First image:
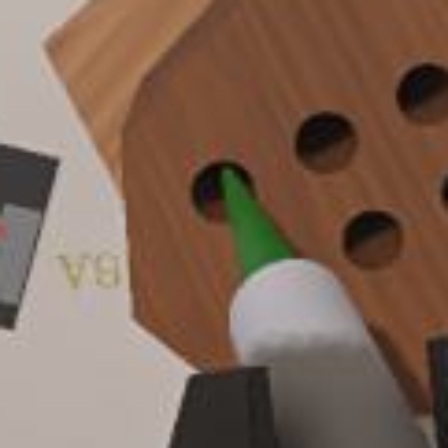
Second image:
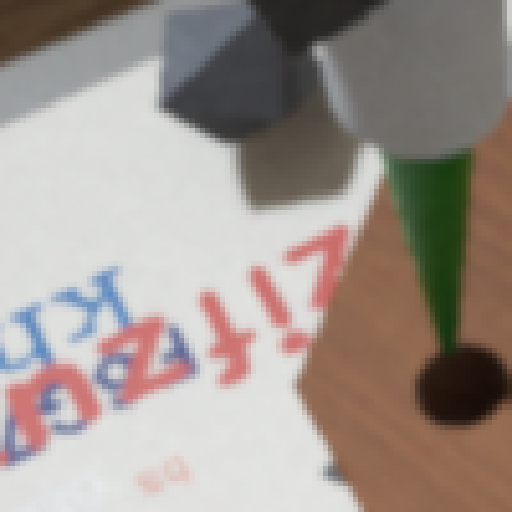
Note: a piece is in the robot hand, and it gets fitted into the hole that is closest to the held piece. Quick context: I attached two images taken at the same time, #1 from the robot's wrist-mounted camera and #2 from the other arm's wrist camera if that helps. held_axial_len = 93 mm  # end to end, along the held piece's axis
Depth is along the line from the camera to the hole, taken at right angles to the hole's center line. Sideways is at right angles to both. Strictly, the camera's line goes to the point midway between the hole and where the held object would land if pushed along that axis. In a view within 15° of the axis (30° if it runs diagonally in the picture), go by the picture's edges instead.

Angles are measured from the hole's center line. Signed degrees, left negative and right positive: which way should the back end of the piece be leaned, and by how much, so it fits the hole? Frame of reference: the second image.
-9°

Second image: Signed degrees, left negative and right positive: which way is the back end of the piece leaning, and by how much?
+9°

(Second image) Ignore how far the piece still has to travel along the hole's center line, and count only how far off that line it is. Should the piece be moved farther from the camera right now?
No

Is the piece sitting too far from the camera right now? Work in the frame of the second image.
Yes

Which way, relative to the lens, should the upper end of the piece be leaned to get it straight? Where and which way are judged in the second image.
Away from the lens

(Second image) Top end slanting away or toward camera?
toward
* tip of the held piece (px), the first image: x=227, y=173
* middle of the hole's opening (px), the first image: x=223, y=192
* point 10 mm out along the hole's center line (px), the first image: x=223, y=209
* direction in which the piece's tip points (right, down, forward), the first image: [-0.30, -0.29, 0.91]
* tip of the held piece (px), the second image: x=448, y=346
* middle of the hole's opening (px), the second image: x=462, y=385
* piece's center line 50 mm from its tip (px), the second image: x=416, y=58
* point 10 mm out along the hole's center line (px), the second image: x=438, y=336
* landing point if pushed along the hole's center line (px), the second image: x=454, y=357
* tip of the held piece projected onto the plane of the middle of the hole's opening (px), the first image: x=227, y=170
